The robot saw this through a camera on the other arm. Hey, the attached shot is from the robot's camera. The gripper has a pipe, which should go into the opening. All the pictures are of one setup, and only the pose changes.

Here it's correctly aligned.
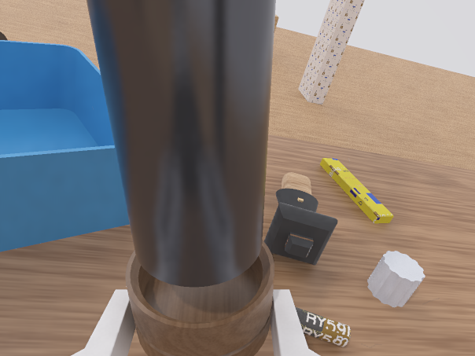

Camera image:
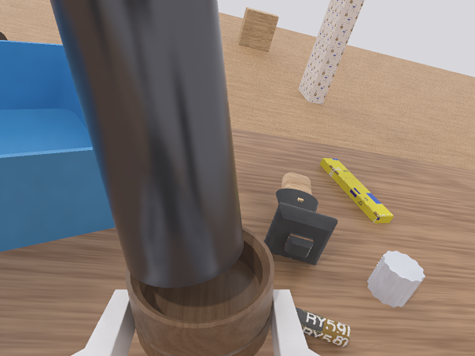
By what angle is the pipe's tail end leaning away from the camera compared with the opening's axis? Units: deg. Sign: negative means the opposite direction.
8
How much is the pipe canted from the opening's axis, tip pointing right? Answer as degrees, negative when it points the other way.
5
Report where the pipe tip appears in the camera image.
x=185, y=247
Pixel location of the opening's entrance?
x=200, y=264
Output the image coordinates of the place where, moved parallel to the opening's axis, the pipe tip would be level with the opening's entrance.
x=185, y=254
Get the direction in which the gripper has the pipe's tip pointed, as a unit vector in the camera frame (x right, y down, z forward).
[0.10, 0.88, 0.47]

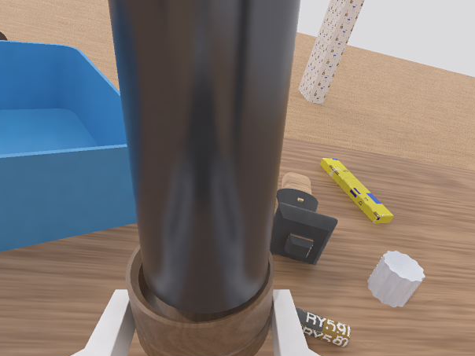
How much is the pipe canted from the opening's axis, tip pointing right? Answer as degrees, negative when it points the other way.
-2
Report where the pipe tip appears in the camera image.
x=205, y=262
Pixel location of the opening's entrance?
x=200, y=264
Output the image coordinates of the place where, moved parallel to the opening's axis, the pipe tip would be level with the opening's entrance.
x=206, y=269
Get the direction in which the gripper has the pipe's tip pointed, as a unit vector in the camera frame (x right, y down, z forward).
[-0.04, 0.82, 0.57]

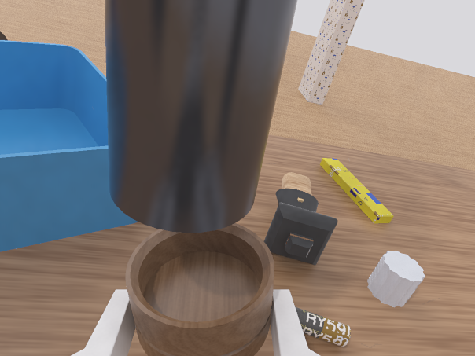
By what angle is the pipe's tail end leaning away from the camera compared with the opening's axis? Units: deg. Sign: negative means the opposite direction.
1
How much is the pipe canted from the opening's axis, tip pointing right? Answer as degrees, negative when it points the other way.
-9
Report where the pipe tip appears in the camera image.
x=183, y=186
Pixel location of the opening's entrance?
x=200, y=264
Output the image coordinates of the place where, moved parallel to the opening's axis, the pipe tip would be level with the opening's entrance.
x=191, y=271
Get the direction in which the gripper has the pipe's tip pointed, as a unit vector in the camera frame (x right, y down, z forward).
[-0.15, 0.83, 0.54]

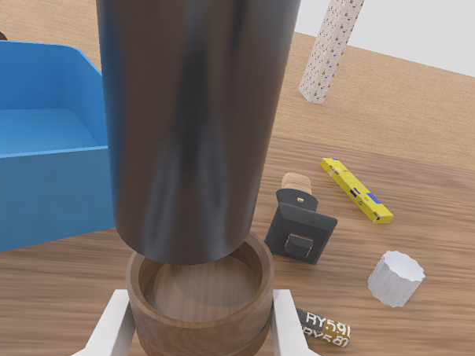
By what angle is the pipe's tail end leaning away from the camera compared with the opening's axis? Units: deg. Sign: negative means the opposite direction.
-5
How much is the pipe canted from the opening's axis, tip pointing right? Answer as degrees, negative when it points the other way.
-7
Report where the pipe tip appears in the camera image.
x=184, y=211
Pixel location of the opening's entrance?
x=200, y=264
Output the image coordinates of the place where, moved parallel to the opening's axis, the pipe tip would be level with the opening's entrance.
x=189, y=270
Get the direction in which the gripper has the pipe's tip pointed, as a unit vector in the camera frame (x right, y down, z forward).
[-0.13, 0.77, 0.62]

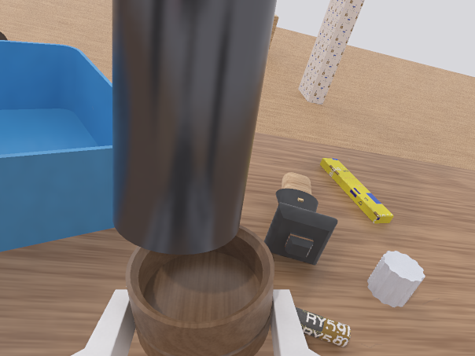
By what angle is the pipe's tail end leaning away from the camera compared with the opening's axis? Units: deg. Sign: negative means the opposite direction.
7
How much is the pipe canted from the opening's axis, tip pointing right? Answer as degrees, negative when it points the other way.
-9
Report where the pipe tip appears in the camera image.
x=177, y=216
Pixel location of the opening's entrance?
x=200, y=264
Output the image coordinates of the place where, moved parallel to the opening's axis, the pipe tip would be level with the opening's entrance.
x=181, y=254
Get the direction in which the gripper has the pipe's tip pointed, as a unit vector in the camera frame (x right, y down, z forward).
[-0.13, 0.89, 0.44]
